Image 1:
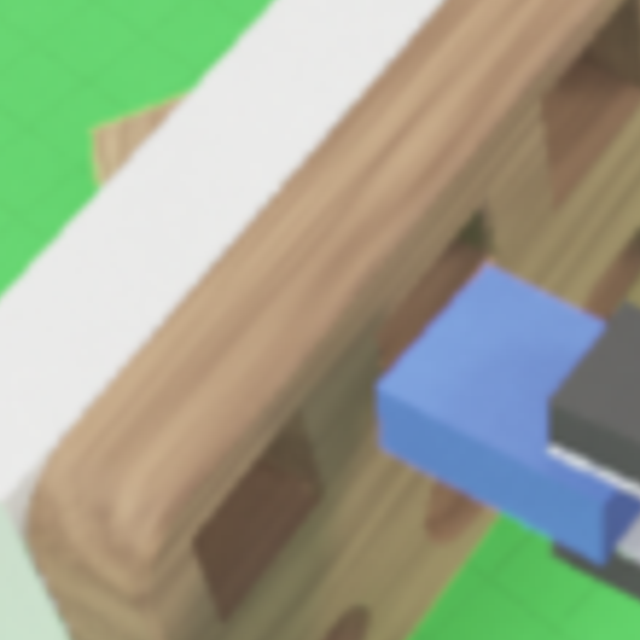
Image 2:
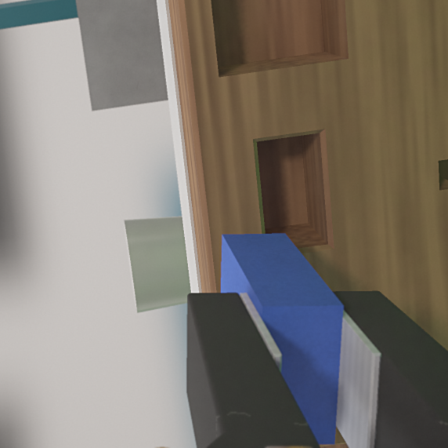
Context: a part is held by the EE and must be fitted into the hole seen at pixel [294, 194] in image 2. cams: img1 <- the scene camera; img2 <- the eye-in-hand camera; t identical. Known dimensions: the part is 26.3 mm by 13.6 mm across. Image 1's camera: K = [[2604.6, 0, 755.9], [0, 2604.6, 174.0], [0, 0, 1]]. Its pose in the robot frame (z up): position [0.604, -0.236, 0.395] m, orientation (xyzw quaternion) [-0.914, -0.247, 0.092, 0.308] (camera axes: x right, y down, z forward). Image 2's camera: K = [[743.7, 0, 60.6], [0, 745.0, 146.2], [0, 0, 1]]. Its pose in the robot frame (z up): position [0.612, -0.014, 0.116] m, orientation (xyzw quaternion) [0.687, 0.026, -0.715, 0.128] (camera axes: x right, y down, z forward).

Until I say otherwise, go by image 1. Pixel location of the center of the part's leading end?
(435, 356)
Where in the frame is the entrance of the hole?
(438, 294)
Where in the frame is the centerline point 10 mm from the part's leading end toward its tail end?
(494, 386)
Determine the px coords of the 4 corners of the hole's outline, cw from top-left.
(484, 203), (494, 258), (392, 386), (379, 332)
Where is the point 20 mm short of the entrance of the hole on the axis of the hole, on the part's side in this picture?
(550, 349)
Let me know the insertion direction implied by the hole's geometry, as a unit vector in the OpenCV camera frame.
[-0.86, -0.39, 0.32]
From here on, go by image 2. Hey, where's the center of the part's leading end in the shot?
(251, 290)
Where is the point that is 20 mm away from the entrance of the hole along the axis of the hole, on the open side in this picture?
(321, 222)
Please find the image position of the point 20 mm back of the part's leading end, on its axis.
(274, 332)
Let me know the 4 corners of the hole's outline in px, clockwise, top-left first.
(257, 142), (321, 133), (329, 245), (268, 253)
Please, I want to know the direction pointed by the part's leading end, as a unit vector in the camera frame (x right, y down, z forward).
[0.02, -0.22, 0.98]
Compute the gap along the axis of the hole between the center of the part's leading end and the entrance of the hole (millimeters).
12.7
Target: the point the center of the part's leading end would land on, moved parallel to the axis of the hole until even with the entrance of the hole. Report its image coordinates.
(239, 268)
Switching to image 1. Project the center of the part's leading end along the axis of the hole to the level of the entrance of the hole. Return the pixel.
(361, 319)
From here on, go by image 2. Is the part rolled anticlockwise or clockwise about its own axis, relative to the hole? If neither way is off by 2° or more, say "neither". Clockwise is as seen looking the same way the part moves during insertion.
clockwise
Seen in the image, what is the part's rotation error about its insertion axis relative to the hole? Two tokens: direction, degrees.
clockwise 7.1
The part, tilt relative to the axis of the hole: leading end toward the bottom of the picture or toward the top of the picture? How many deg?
0.0°
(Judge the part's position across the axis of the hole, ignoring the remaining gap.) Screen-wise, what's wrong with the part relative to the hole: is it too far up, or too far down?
It's too far down on the screen.
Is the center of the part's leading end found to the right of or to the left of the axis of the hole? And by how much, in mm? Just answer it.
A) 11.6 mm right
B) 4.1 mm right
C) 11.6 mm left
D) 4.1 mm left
C
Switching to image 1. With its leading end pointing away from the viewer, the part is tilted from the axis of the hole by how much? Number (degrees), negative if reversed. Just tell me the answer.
0.0
